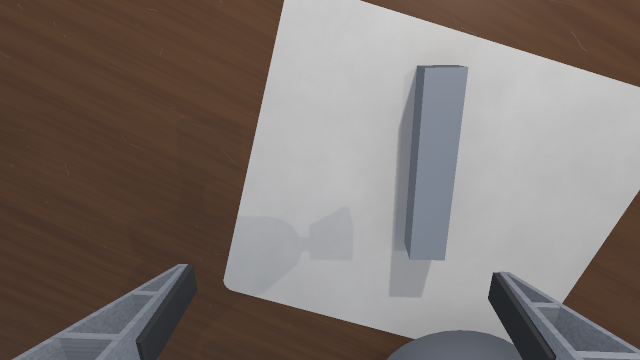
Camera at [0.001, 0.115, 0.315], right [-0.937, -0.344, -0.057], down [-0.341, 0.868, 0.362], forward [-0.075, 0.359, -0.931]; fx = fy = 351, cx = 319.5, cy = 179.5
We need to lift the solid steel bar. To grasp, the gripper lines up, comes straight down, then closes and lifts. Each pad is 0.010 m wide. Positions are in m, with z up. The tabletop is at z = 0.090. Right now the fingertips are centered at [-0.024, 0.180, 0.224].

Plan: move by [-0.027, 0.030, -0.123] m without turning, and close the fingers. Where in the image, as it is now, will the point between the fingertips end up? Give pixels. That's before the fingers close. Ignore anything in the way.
[361, 212]

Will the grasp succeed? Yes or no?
No

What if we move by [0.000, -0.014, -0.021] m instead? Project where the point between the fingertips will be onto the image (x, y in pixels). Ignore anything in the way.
[354, 214]

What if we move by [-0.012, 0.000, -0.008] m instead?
[373, 278]

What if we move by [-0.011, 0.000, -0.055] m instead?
[363, 214]

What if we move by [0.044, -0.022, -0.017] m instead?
[238, 155]

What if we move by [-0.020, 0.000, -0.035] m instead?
[385, 243]

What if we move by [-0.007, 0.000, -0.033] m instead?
[357, 235]
